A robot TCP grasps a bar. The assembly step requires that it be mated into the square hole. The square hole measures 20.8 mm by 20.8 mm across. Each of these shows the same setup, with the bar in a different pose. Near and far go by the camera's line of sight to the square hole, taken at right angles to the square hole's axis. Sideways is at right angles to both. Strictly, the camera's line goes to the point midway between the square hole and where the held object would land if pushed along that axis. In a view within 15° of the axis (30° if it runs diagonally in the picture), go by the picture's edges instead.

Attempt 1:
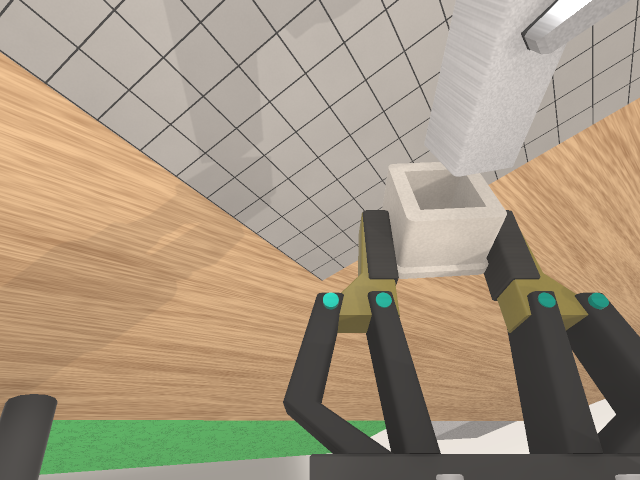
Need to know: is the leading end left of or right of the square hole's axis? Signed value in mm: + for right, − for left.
3.9
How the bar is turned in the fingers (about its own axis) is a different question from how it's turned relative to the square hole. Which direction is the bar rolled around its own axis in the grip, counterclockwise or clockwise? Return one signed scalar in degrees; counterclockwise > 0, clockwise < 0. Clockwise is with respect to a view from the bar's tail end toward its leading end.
0
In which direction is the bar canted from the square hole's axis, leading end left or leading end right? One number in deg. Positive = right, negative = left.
0
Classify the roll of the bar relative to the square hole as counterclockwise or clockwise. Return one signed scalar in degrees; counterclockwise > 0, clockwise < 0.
11

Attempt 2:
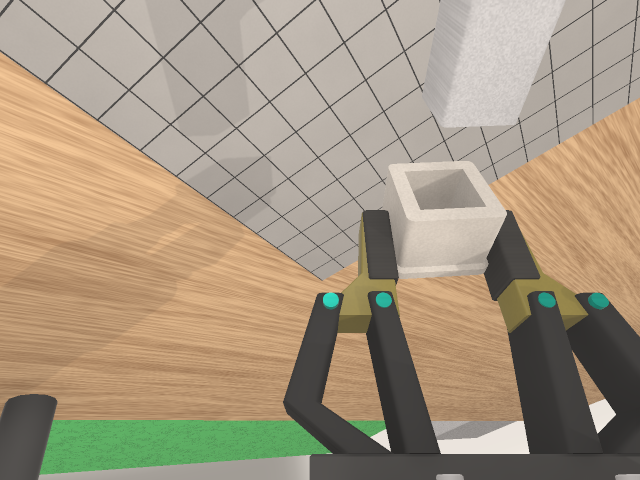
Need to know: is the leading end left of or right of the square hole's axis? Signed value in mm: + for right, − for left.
0.0
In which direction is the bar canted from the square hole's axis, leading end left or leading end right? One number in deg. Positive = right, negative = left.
0
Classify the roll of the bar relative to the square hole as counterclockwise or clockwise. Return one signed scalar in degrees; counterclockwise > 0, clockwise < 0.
0

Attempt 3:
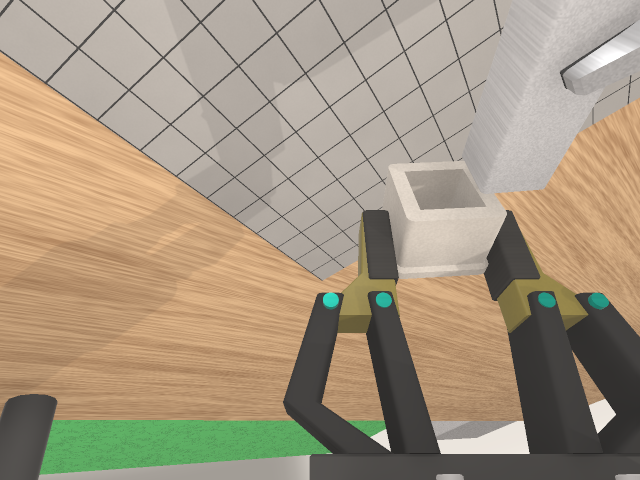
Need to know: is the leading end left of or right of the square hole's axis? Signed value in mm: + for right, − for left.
15.1
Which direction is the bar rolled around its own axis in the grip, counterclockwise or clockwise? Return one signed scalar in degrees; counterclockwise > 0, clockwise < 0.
0
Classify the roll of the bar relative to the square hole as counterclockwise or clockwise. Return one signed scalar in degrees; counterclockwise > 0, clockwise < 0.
0

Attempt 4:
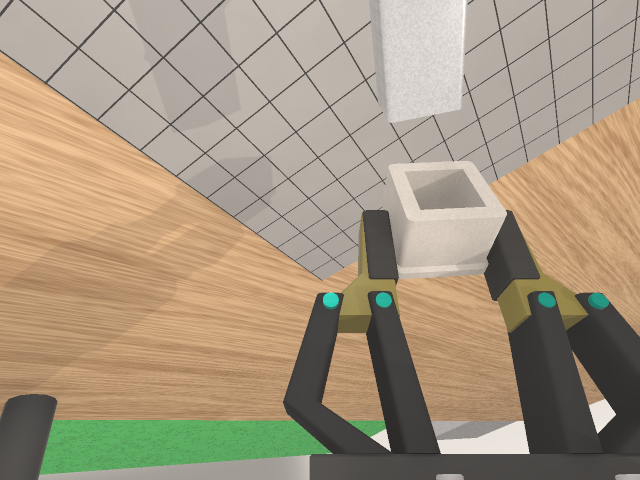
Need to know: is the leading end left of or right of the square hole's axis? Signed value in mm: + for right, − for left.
-13.5
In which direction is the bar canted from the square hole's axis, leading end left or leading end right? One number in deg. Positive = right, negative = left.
12
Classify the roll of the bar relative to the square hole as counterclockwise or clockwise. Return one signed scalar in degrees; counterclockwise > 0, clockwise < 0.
-1

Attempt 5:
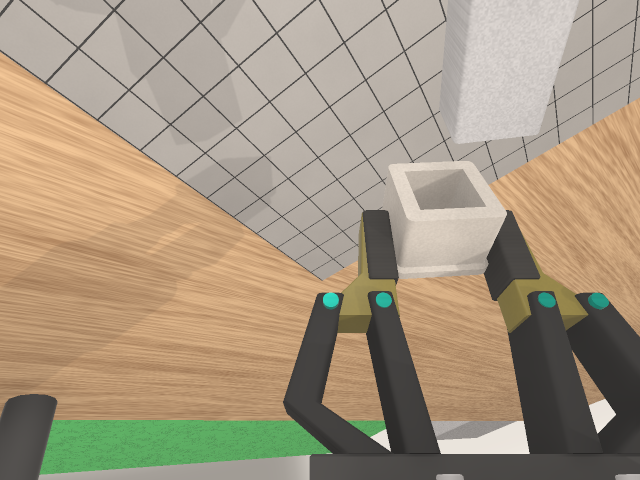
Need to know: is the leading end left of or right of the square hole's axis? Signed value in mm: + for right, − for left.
5.5
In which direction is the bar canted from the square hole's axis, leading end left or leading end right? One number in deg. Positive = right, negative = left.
7
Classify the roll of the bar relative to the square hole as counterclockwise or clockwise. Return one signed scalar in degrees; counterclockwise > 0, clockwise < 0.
-6

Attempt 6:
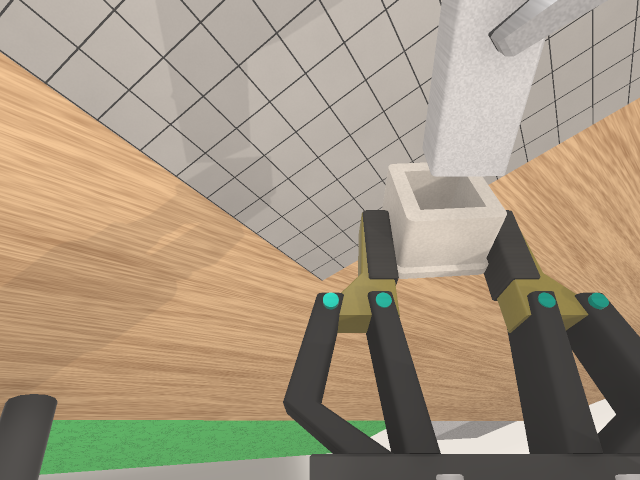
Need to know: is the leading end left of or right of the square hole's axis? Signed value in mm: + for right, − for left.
2.6
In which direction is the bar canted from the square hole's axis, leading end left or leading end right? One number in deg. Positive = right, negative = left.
5
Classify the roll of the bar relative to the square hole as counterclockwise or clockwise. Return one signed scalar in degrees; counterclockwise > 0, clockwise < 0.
-8

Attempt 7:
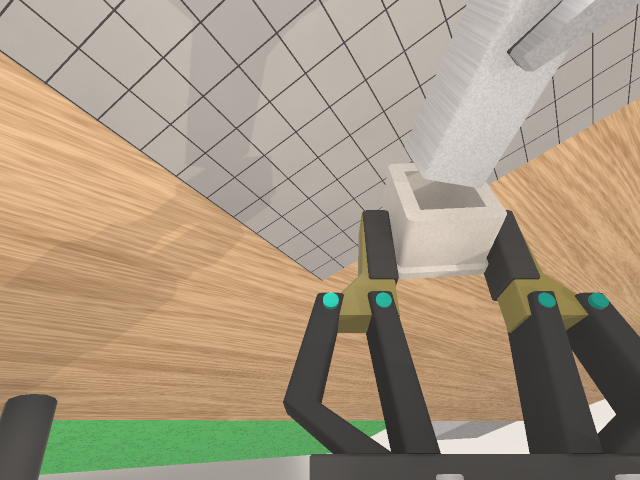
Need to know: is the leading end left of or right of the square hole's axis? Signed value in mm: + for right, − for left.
-2.2
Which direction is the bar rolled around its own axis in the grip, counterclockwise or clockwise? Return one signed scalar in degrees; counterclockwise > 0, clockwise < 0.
1
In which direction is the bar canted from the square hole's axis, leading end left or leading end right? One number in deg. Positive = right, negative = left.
-12
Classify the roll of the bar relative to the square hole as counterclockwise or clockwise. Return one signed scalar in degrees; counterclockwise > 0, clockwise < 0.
2
